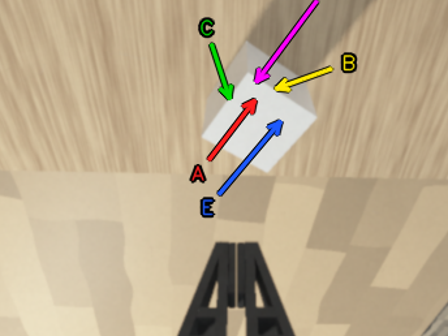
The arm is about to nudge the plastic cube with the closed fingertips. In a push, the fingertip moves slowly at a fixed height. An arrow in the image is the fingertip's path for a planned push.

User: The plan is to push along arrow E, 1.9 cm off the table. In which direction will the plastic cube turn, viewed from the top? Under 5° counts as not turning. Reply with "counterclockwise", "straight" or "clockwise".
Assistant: counterclockwise
